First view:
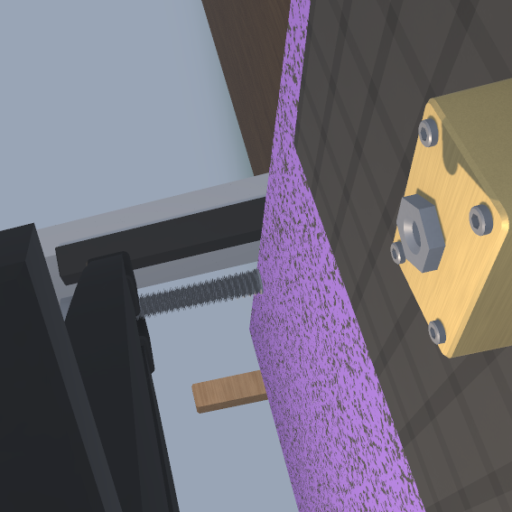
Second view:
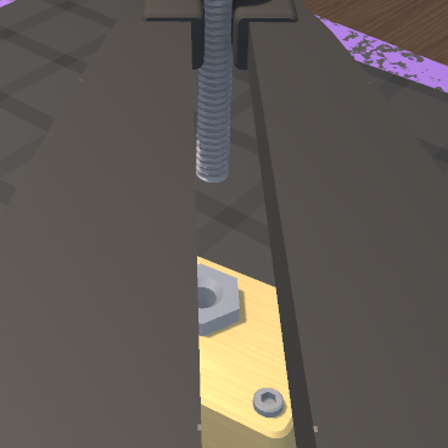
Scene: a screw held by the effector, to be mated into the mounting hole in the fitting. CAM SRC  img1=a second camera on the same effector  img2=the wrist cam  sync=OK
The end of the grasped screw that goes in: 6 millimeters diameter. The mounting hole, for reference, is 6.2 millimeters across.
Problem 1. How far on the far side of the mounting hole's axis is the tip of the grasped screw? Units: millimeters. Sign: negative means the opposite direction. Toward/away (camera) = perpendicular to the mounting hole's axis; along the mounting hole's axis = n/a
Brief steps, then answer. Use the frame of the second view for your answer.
The second view: tip at [212, 174], mounting hole at [201, 292]
The first view: tip at [260, 281], mounting hole at [411, 235]
Let g be the gap along the axis, d the offset away from the second view's camera, and s the offset to the right in the second view
s ≈ 1.4 mm
In the second view it looks 20.4 mm out along the axis: 0.73 g + 0.68 d = 20.4
In the first view it looks 30.7 mm out along the axis: 0.94 g + 0.29 d - 0.15 s = 30.7
Solving: g = 35.3 mm, d = -7.9 mm
=> -7.9

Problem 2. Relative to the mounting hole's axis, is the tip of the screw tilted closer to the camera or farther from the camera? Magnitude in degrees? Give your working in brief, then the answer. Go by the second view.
If it were straight, the screw would be seen about 54° from end-on
It's seen about 55° from end-on
Its back end leans 55 - 54 = 1° farther from the camera, so its tip points closer to the camera
=> 1° closer

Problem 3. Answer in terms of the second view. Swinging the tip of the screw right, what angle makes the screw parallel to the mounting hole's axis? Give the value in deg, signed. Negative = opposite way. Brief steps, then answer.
Tip at [212, 174]
30 mm back along its center line: [216, 24]
If it were straight, that would be at [216, 25]
The difference has a component of 0.5 px right
At about 6.03 px/mm, that's 0.5 / 6.03 = 0.1 mm
Its back end leans asin(0.1 / 30) = 0° that way
=> 0

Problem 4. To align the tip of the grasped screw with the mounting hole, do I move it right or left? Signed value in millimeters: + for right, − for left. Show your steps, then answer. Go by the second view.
Tip at [212, 174], mounting hole at [201, 292]
Gap along the axis ≈ 35.2 mm
Pushed straight in, it lands at [207, 321]
Its miss has a component of 7.2 px right
Scale that way ≈ 4.99 px/mm
Offset = 7.2 / 4.99 = 1.4 mm
=> -1.4

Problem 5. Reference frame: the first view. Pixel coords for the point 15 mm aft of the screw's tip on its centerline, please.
[192, 295]

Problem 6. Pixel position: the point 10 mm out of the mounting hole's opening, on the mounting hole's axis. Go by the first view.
[365, 245]

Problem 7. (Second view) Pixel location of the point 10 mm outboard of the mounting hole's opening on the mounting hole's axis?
[202, 254]

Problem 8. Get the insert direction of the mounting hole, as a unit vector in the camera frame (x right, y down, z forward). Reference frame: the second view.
[0.00, 0.90, 0.44]

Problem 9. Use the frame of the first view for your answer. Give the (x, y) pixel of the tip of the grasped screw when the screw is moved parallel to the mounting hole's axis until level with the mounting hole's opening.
[427, 243]

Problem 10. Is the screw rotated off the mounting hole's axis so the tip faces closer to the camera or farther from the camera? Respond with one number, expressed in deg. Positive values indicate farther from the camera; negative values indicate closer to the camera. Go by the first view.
-1

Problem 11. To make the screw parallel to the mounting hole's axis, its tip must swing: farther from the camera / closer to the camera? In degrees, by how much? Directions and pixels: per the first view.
1° farther
